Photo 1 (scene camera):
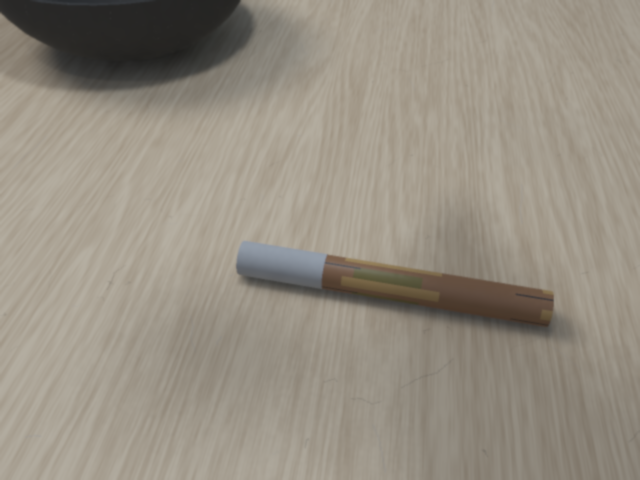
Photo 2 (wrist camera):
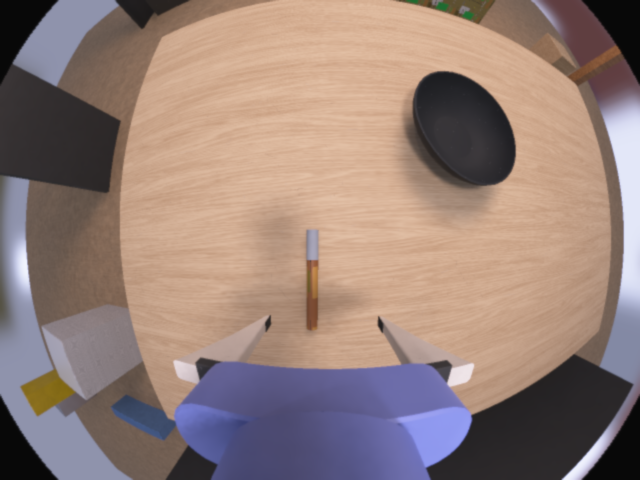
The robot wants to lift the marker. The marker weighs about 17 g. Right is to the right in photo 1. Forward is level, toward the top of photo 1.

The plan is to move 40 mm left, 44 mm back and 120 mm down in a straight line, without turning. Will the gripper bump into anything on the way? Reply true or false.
false
